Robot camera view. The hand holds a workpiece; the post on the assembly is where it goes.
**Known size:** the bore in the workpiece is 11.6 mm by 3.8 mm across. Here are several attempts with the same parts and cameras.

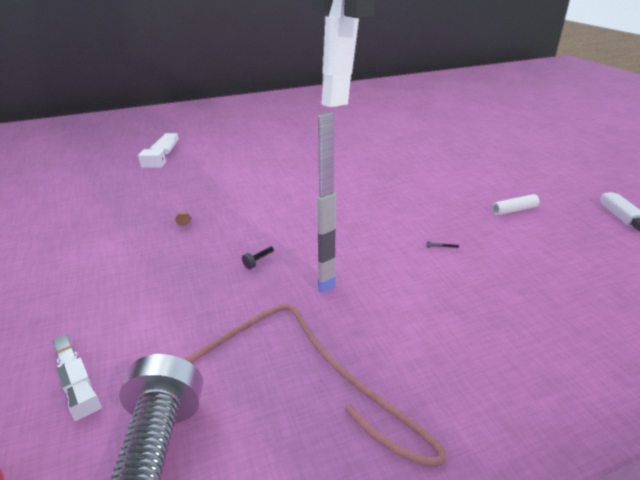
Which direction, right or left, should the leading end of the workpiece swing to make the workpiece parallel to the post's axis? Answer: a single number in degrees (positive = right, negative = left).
5
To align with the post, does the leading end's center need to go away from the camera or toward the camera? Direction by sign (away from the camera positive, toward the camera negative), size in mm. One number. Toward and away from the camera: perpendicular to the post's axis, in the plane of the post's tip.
-3.9
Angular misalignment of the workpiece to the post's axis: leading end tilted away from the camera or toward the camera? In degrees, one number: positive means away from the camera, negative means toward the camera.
-6
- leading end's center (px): [334, 104]
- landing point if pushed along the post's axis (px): [334, 110]
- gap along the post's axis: 3.5 mm

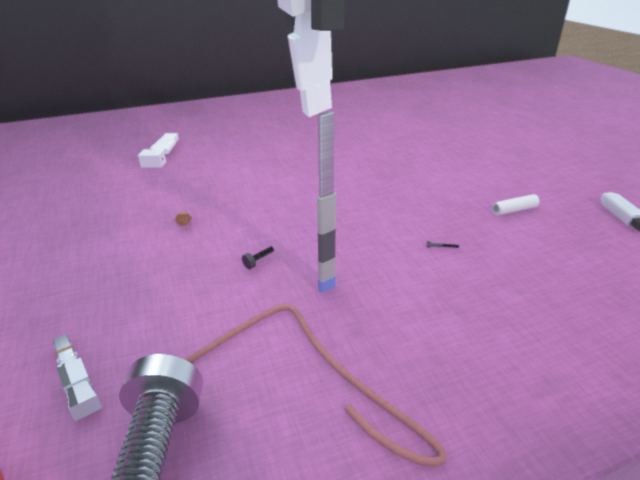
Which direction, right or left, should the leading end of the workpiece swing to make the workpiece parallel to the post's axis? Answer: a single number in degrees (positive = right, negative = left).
-4
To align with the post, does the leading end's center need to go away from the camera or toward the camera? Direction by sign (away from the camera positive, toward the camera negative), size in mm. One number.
0.3
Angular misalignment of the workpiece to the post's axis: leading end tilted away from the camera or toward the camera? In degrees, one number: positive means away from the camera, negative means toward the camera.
15
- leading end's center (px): [317, 109]
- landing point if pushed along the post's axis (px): [317, 113]
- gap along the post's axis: 2.1 mm

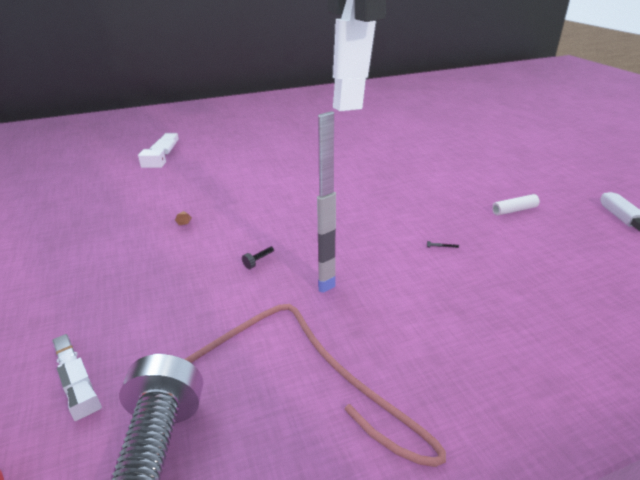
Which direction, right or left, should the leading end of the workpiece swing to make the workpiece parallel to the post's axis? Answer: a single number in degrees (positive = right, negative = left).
4
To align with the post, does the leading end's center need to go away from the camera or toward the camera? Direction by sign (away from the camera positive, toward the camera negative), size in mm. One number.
2.5
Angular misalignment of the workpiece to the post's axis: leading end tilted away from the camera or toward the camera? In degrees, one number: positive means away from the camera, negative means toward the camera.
-4
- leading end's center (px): [347, 108]
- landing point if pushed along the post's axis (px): [347, 114]
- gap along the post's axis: 3.4 mm
